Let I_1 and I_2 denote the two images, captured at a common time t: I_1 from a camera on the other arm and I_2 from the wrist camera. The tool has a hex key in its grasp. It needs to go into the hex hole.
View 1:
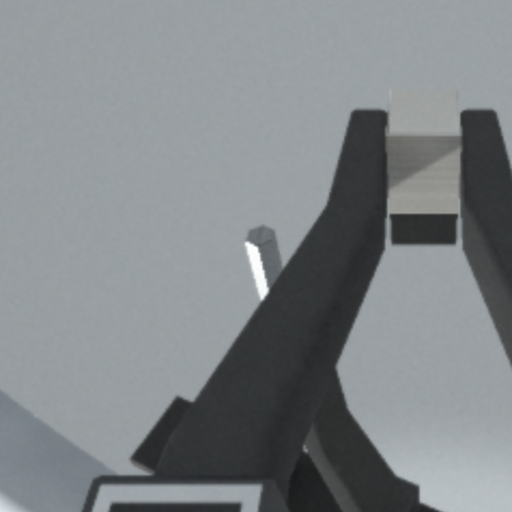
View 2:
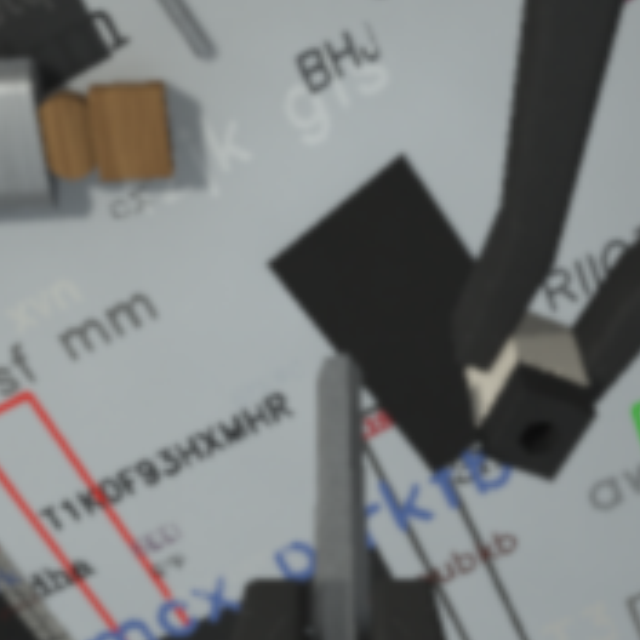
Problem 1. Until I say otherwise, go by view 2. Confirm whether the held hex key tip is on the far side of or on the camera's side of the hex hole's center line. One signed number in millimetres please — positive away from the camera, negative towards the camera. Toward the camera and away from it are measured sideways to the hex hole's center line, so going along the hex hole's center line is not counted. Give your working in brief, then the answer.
View 2: leading end at (338, 370), hex hole at (539, 438)
View 1: leading end at (260, 234), hex hole at (423, 220)
Let g be the gap along the axis, d the offset away from view 2's camera, and s the offset to the right in view 2
s ≈ -25.4 mm
In view 2 it looks -15.1 mm out along the axis: 0.58 g + 0.8 d + 0.11 s = -15.1
In view 1 it looks 2.6 mm out along the axis: 0.69 g - 0.61 d + 0.39 s = 2.6
Solving: g = 2.8 mm, d = -17.4 mm
Answer: -17.4
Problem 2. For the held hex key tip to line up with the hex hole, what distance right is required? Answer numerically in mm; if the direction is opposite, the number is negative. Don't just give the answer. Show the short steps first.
Leading end at (338, 370), hex hole at (539, 438)
Gap along the axis ≈ 2.8 mm
Pushed straight in, it lands at (338, 359)
Its miss has a component of 188.0 px left
Scale that way ≈ 7.4 px/mm
Offset = 188.0 / 7.4 = 25.4 mm
Answer: 25.4
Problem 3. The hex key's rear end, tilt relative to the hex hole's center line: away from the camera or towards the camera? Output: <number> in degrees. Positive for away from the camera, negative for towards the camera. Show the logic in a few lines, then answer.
If it were straight, the hex key would be seen about 31° from end-on
It's seen about 31° from end-on
Its rear end leans 31 - 31 = 0°
Answer: 0
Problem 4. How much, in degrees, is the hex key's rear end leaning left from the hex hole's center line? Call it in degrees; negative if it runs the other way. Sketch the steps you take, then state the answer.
Leading end at (338, 370)
30 mm back along its center line: (340, 514)
If it were straight, that would be at (340, 514)
The difference has a component of 0.0 px left
At about 9.02 px/mm, that's 0.0 / 9.02 = 0.0 mm
Its rear end leans asin(0.0 / 30) = 0° that way
Answer: 0
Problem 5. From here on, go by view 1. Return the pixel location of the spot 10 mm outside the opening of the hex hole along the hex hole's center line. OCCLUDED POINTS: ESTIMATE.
(423, 256)
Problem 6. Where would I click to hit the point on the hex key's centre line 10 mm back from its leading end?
(268, 269)
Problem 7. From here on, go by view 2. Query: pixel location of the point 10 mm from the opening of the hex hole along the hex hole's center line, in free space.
(549, 481)
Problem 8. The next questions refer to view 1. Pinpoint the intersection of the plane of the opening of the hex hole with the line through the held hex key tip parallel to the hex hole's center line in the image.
(257, 224)
